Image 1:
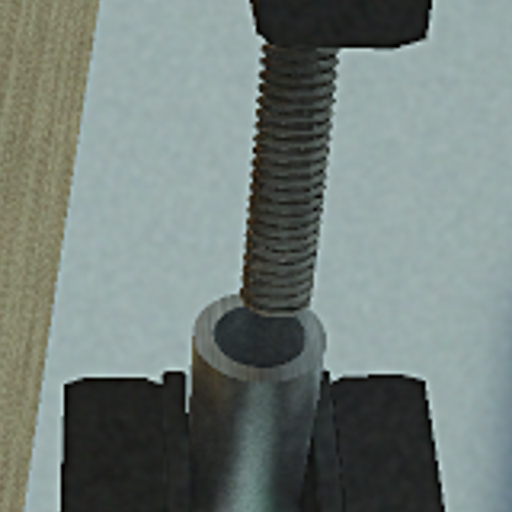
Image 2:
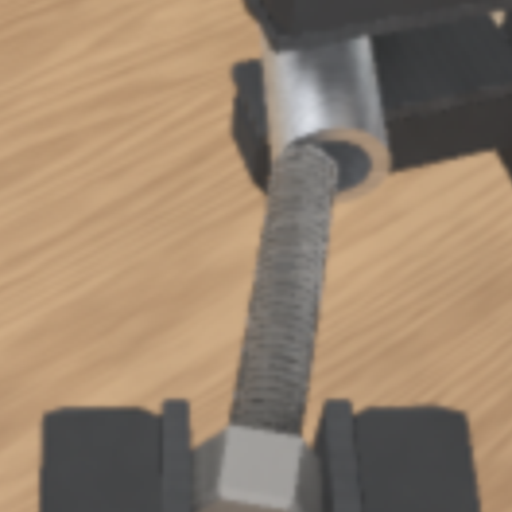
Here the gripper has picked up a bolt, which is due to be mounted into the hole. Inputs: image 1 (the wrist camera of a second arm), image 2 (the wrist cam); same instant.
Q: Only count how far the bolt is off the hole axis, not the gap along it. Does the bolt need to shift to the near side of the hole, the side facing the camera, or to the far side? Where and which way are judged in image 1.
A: near
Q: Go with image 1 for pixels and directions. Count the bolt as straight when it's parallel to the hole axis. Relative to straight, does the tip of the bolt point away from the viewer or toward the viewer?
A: toward
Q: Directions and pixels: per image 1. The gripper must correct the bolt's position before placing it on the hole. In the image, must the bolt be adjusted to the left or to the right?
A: To the left
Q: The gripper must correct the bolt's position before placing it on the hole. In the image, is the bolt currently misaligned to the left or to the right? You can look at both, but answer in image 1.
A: To the right
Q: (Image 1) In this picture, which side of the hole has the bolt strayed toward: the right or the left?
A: It has strayed toward the right.
